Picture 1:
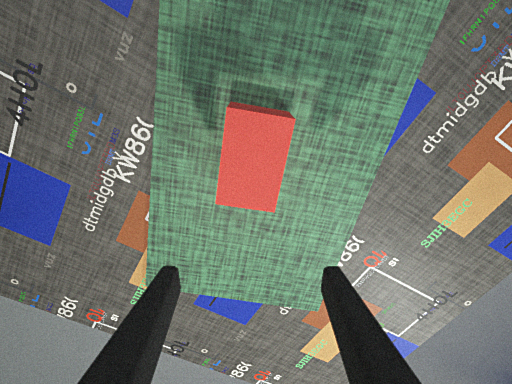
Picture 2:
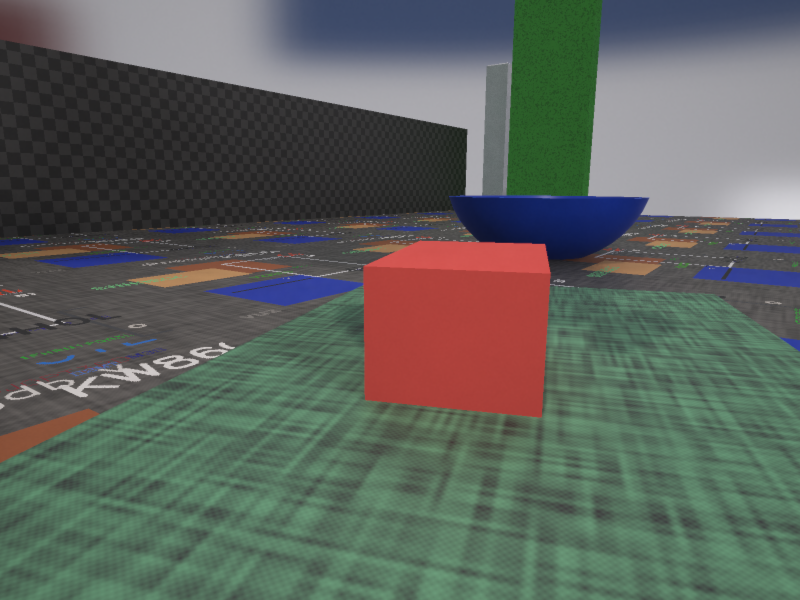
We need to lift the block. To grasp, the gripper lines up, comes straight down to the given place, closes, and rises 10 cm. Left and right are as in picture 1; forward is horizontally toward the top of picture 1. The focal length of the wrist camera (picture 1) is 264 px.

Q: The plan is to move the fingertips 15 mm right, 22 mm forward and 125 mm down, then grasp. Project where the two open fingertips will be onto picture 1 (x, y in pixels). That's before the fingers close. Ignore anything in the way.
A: [229, 157] and [308, 158]

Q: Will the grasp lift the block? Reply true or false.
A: false

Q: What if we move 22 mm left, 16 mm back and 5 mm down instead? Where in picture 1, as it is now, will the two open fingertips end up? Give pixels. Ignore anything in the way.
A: [142, 295] and [274, 295]

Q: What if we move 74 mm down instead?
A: [204, 207] and [298, 207]
